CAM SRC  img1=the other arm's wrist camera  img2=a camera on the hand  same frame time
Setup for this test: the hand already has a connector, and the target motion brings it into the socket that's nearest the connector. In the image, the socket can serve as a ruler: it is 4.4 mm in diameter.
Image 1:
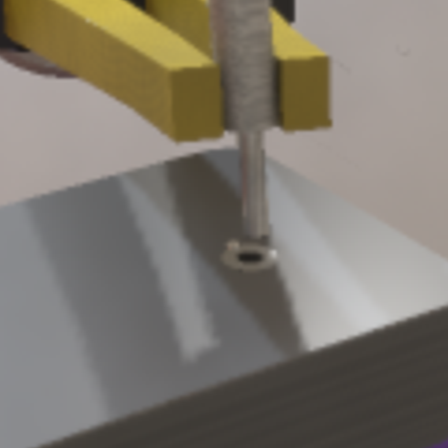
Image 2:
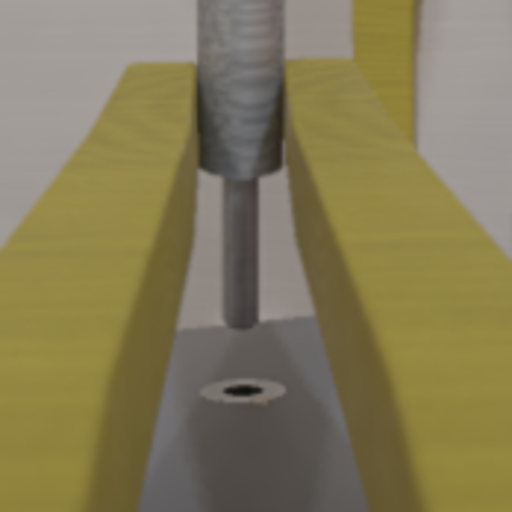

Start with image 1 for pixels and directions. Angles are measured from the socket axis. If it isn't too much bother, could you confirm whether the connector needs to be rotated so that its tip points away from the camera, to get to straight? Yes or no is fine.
Yes
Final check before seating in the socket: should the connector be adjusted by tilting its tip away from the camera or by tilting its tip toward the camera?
It should be adjusted by tilting its tip 10° away from the camera.
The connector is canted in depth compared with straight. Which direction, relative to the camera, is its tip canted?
Toward the camera
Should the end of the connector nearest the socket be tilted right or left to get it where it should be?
left
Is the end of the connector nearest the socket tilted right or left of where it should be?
right
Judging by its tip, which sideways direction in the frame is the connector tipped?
Right
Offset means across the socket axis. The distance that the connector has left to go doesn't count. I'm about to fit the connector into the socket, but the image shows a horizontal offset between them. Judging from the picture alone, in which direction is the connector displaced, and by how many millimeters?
Right, 1.2 mm.
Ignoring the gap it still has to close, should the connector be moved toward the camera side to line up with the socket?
No
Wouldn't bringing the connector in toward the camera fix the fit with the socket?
No
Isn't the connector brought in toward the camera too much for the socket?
Yes
